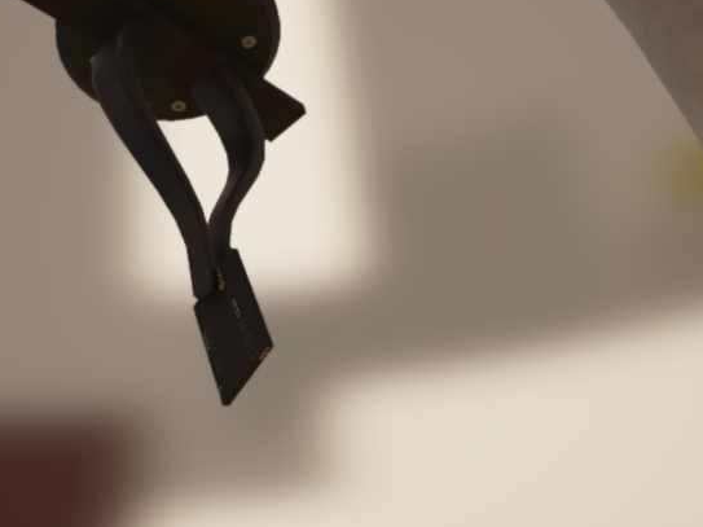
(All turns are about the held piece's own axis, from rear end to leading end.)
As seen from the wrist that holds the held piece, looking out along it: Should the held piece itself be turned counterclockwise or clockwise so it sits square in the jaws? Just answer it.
Counterclockwise

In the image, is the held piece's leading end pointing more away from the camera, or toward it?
Toward

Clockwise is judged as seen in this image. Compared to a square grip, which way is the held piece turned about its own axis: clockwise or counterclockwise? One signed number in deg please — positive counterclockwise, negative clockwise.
15

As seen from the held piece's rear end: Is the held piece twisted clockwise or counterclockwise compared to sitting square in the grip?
Clockwise

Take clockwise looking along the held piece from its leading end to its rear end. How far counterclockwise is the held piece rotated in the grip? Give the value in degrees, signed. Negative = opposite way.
15
